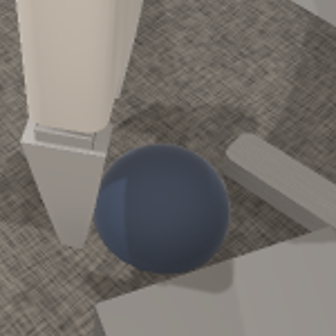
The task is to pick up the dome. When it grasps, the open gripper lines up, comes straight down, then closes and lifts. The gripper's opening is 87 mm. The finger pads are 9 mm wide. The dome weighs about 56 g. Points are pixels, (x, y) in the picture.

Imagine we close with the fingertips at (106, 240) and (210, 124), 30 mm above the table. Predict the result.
It slips out of the fingers as they lift.
